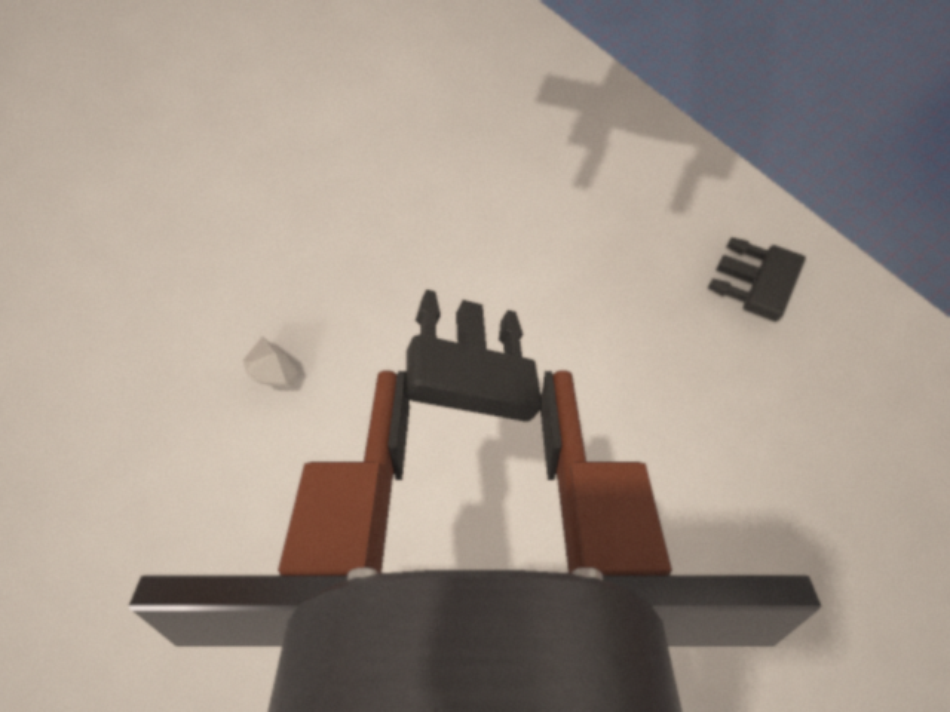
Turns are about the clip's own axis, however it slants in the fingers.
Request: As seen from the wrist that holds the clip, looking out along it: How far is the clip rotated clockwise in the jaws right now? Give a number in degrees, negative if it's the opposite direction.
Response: 22

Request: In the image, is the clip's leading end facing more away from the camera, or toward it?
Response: away

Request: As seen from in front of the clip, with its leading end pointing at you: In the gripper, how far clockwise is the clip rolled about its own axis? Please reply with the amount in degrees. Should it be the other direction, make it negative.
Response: -22

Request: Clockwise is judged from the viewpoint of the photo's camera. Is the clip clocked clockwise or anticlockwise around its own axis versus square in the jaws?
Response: clockwise
